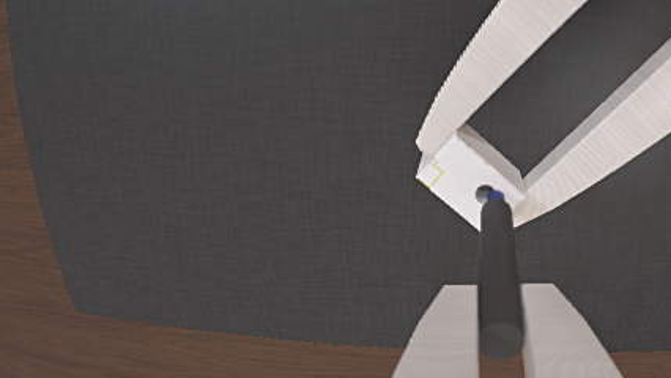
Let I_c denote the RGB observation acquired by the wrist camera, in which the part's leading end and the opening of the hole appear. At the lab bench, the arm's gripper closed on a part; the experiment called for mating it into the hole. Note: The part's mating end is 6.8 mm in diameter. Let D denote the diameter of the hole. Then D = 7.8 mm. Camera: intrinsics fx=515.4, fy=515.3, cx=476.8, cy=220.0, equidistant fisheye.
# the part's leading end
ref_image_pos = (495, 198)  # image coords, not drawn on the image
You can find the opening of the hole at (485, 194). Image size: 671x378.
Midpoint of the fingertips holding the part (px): (498, 303)
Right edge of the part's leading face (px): (505, 197)
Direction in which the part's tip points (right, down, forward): [0.02, -0.43, 0.90]
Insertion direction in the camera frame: [-0.01, -0.42, 0.91]
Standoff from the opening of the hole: 2.6 mm
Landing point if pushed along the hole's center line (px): (495, 195)

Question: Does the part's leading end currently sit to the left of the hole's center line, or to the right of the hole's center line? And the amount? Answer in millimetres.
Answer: 3.7 mm right

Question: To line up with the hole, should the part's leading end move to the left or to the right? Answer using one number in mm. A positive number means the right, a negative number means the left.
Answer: -3.7

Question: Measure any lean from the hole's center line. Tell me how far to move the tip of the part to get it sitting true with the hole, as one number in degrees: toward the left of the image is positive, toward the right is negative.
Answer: 2°
